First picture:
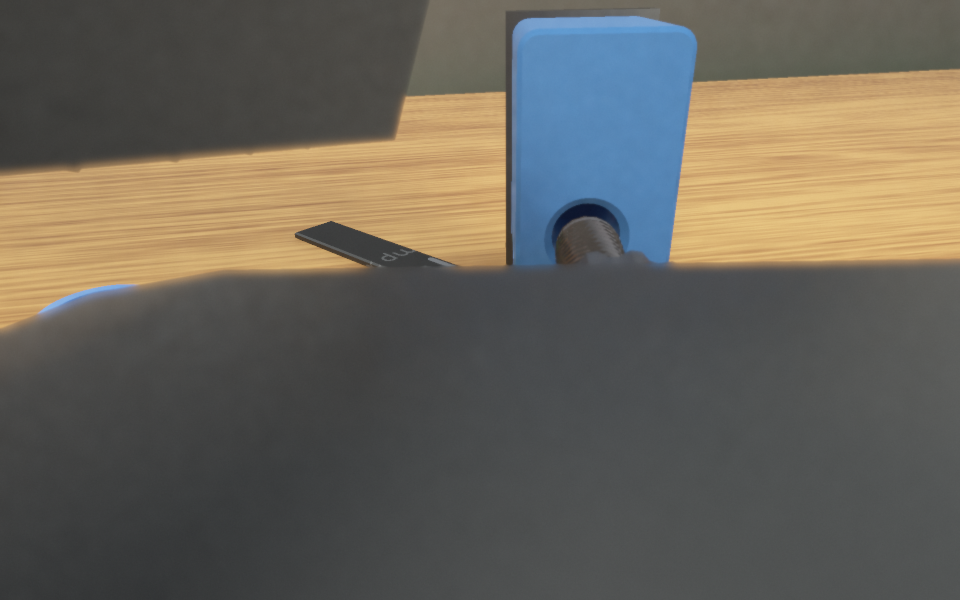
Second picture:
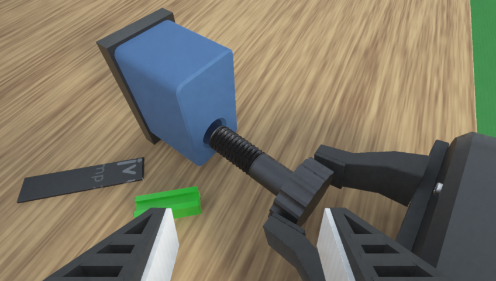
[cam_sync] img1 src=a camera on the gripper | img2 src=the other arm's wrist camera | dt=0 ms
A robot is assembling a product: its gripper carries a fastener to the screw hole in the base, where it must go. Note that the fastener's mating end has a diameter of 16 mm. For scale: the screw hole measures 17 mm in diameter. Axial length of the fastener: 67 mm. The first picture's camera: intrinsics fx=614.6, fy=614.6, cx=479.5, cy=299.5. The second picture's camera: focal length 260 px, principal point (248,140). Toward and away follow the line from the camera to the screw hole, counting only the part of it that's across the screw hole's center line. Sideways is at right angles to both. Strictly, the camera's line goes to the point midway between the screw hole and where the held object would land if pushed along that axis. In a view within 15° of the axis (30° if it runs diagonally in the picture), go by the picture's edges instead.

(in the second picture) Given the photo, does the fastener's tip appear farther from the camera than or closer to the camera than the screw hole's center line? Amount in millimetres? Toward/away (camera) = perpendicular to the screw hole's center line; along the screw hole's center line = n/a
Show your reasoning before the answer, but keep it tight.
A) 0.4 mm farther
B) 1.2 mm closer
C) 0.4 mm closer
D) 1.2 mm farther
The second picture: leading end at (217,136), screw hole at (215,133)
The first picture: leading end at (587,246), screw hole at (586,238)
Let g be the gap along the axis, d the offset away from the second picture's camera, and s the offset downward in the second picture
s ≈ 0.6 mm
In the second picture it looks 2.1 mm out along the axis: 0.88 g + 0.47 d = 2.1
In the first picture it looks 1.8 mm out along the axis: 0.39 g + 0.91 d + 0.1 s = 1.8
Solving: g = 1.8 mm, d = 1.2 mm
Final answer: D
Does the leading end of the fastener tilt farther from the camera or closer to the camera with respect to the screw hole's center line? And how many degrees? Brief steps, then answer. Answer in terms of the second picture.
If it were straight, the fastener would be seen about 63° from end-on
It's seen about 59° from end-on
Its back end leans 63 - 59 = 4° closer to the camera, so its leading end points farther from the camera
Final answer: 4 degrees farther
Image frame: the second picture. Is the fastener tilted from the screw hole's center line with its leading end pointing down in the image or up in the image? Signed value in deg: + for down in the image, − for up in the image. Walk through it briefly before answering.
Leading end at (217,136)
50 mm back along its center line: (285,184)
If it were straight, that would be at (288,181)
The difference has a component of 3.5 px down in the image
At about 1.91 px/mm, that's 3.5 / 1.91 = 1.8 mm
Its back end leans asin(1.8 / 50) = 2° that way, so its leading end points up in the image
Final answer: -2
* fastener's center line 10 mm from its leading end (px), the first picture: (590,261)
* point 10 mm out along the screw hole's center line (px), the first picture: (592,254)
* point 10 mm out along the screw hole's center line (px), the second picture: (227,141)
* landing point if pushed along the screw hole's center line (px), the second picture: (215,134)
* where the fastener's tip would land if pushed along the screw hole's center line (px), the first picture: (586,243)
